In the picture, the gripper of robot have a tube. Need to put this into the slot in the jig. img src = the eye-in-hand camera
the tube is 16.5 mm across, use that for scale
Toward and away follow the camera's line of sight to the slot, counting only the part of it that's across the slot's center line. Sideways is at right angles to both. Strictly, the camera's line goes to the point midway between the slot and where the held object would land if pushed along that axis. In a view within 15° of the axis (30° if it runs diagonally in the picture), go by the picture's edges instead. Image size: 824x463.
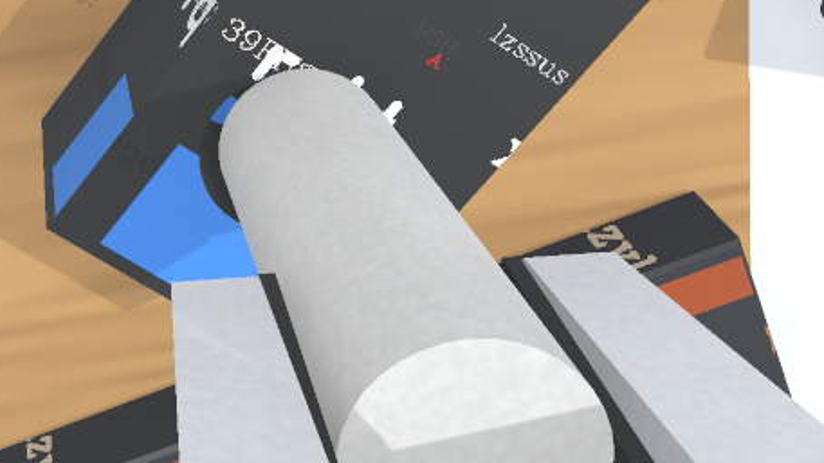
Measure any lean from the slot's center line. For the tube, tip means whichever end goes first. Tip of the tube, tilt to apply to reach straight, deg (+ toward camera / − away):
7°
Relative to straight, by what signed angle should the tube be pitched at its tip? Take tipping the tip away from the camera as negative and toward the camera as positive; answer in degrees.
+7°
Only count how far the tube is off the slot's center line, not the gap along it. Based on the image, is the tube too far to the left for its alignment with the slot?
No
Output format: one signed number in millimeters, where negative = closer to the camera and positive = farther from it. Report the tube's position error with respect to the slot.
-1
